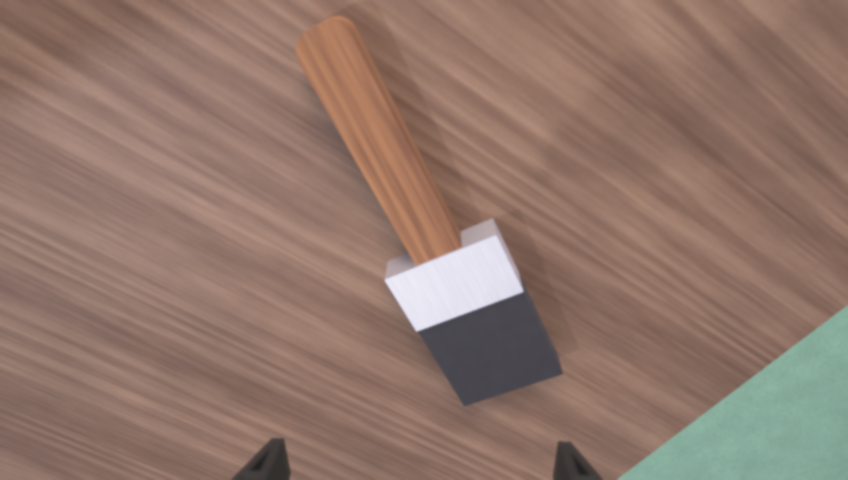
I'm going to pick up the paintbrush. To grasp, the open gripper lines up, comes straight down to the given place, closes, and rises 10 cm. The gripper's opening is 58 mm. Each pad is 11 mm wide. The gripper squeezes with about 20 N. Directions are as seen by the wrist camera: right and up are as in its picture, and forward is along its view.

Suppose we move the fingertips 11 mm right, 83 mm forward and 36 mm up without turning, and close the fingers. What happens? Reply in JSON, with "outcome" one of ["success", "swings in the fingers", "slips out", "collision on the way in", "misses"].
{"outcome": "success"}
